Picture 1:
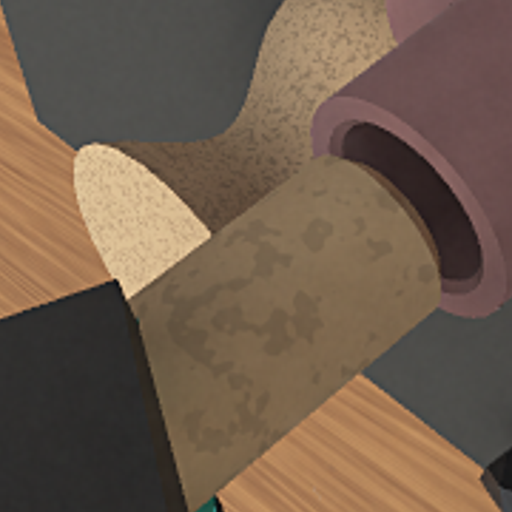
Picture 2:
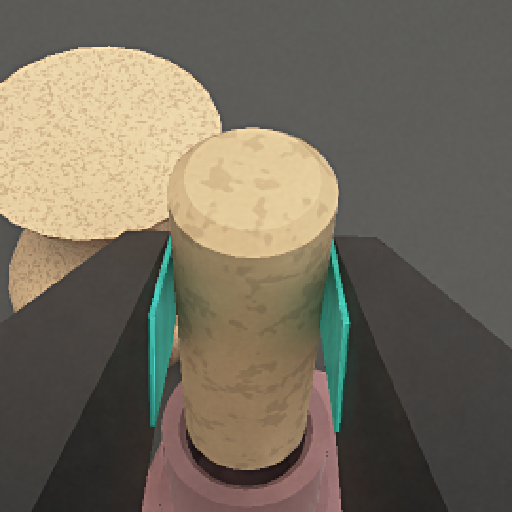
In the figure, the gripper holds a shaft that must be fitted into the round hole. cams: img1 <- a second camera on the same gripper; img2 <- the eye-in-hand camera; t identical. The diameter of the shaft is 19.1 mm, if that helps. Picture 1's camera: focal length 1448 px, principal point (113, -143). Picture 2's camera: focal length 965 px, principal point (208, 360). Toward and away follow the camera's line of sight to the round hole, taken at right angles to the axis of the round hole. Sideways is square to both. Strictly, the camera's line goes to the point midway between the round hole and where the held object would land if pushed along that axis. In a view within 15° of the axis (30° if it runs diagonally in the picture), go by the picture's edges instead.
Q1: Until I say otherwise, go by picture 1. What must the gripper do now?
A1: It's lined up and straight, so push it straight in.
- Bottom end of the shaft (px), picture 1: (386, 222)
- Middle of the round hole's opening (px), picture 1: (402, 207)
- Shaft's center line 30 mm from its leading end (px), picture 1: (164, 398)
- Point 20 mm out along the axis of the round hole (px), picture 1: (265, 321)
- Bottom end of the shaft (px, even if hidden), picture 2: (245, 421)
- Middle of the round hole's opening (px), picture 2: (245, 427)
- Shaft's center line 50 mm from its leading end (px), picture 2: (251, 214)
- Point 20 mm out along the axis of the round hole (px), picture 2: (247, 366)
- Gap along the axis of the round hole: 3 mm
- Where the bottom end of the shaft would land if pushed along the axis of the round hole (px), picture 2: (245, 428)
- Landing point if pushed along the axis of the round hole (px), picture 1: (404, 208)
